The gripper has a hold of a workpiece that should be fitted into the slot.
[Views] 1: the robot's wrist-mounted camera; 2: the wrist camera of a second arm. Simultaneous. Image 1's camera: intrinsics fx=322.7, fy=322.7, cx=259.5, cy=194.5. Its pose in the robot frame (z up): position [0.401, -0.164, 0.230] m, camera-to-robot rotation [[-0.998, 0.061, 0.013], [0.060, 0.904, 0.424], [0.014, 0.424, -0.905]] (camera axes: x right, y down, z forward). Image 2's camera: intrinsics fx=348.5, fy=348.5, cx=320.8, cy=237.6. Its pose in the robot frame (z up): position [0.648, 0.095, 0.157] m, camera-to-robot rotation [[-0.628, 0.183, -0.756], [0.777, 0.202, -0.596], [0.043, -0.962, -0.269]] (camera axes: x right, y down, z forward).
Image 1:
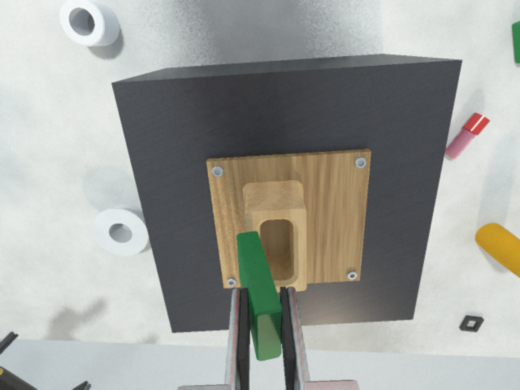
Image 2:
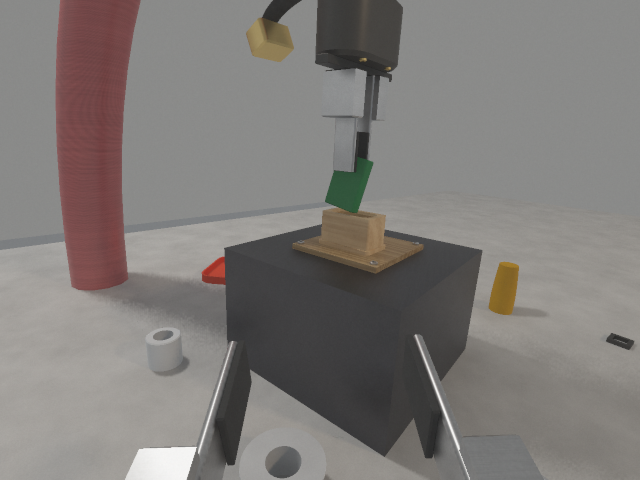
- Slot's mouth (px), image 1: (277, 253)
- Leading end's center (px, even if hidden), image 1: (248, 255)
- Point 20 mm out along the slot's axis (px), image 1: (280, 280)
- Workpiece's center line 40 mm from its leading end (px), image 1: (267, 329)
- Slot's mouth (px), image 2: (353, 212)
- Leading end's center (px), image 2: (340, 207)
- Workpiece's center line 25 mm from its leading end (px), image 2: (349, 178)
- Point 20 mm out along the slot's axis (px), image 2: (355, 189)
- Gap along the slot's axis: 5.8 mm
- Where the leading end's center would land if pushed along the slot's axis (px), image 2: (340, 214)
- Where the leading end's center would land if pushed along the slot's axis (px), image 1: (248, 248)
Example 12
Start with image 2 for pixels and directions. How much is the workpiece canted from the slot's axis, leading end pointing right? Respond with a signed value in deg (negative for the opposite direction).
-13.9
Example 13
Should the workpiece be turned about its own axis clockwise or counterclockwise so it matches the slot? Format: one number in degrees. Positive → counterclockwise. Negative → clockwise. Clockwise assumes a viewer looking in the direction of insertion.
1.5
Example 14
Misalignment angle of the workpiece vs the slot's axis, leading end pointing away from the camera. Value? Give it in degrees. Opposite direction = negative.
-3.7
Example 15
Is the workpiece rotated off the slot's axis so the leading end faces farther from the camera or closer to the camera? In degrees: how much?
Closer, 3.7°
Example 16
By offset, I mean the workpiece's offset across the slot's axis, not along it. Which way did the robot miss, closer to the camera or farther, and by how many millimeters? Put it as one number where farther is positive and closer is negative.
-9.4 mm
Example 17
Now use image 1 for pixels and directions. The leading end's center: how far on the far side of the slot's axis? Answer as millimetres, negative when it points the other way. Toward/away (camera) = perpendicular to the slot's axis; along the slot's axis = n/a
-3.9
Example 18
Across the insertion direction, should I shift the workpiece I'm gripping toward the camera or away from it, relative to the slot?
I should shift it away from the camera.
